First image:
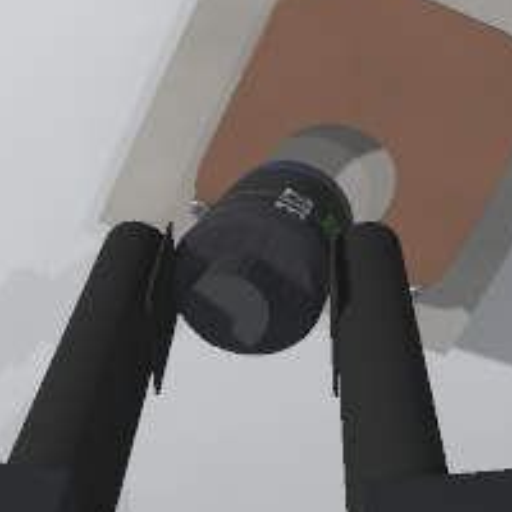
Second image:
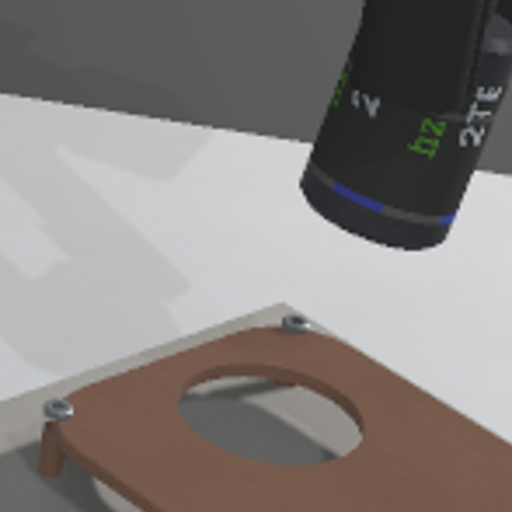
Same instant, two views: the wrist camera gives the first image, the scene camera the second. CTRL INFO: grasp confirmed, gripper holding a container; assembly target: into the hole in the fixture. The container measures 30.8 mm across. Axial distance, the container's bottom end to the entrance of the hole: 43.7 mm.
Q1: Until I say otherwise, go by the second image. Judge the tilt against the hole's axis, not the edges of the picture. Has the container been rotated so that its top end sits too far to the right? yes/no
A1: yes
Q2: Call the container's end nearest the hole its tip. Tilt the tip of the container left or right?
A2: Right
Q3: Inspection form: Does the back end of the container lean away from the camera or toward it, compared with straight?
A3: The back end leans 8° away from the camera.
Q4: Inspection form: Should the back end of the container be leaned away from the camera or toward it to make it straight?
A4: The back end should be leaned 8° toward the camera.
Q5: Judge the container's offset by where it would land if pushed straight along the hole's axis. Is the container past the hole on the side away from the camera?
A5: Yes
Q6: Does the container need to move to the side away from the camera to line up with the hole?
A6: No
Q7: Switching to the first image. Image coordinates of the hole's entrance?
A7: [329, 186]
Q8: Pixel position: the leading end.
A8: [289, 220]
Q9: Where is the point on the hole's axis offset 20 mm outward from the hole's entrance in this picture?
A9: [331, 216]
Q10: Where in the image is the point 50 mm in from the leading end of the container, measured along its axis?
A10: [237, 297]
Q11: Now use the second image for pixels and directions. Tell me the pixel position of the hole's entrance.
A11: [270, 413]
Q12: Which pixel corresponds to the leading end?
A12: [369, 218]
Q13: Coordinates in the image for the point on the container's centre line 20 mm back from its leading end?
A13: [404, 128]
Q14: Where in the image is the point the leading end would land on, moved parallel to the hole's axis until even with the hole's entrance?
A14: [334, 406]
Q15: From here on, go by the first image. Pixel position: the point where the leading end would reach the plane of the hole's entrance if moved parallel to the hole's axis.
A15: [292, 153]
